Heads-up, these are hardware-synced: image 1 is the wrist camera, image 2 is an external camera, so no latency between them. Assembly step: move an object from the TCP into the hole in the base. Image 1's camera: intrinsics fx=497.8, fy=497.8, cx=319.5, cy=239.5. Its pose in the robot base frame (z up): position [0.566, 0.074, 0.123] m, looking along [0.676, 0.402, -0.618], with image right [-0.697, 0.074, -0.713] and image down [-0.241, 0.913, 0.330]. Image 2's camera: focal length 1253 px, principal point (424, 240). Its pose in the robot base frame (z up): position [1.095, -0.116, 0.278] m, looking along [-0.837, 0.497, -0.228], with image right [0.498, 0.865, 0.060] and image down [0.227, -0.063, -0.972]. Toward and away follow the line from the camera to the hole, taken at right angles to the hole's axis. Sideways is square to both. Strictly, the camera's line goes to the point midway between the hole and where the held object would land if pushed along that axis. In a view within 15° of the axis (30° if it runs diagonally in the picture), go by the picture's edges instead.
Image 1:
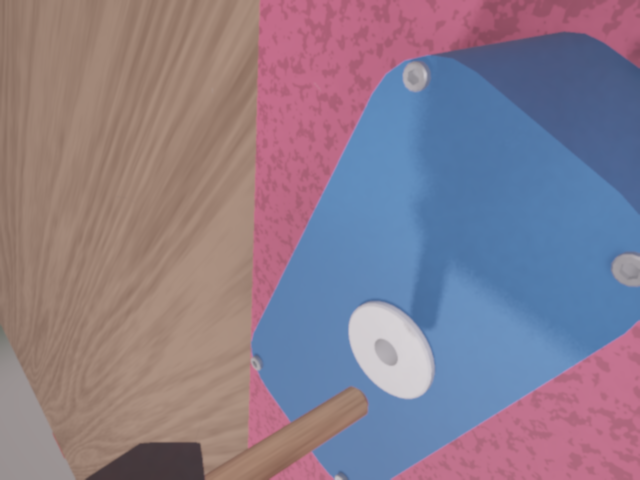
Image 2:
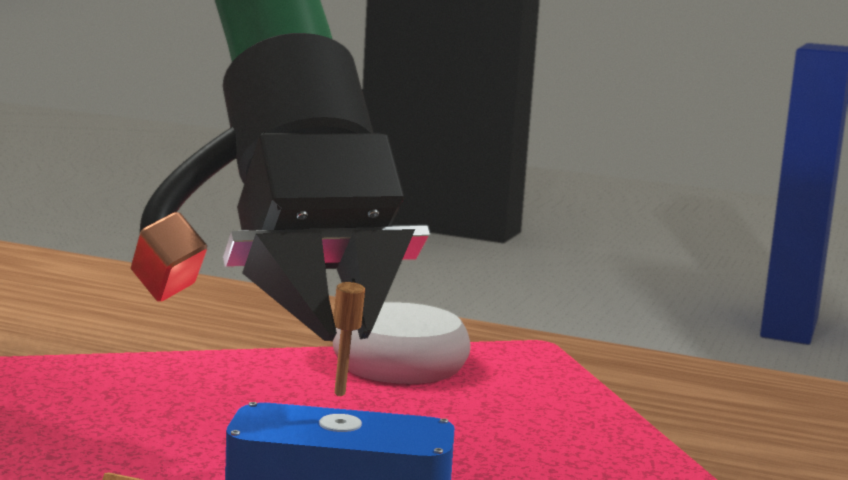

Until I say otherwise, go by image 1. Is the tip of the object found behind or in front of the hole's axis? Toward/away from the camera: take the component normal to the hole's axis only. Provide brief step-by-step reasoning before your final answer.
Image 1: tip at (361, 398), hole at (385, 352)
Image 2: tip at (339, 394), hole at (340, 421)
Let g be the gap along the axis, d the offset away from image 1's camera, and s the offset downward in image 1
s ≈ 3.6 mm
In image 1 it looks 7.8 mm out along the axis: 0.79 g + 0.62 d - 0.01 s = 7.8
In image 2 it looks -1.0 mm across the axis (right is positive): 0.98 d + 0.21 s = -1.0
Solving: g = 11.3 mm, d = -1.8 mm
So: In front
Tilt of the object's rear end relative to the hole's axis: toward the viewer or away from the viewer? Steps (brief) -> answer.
If it were straight, the object would be seen about 57° from end-on
It's seen about 61° from end-on
Its rear end leans 61 - 57 = 4° away from the viewer, so its tip points toward the viewer
So: Away
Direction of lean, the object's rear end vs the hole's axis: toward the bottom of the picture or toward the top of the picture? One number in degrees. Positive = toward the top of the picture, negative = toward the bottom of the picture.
5
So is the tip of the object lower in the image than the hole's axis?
Yes
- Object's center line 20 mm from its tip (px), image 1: (258, 463)
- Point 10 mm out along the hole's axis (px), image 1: (349, 379)
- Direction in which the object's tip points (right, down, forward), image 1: [0.79, -0.30, 0.54]
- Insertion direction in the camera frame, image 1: [0.71, -0.33, 0.62]
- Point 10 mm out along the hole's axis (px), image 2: (341, 400)
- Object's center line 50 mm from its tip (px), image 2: (350, 293)
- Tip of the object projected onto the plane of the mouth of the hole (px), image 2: (338, 418)
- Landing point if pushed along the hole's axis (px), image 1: (403, 365)
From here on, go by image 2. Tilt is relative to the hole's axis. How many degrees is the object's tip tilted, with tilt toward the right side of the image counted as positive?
-3°
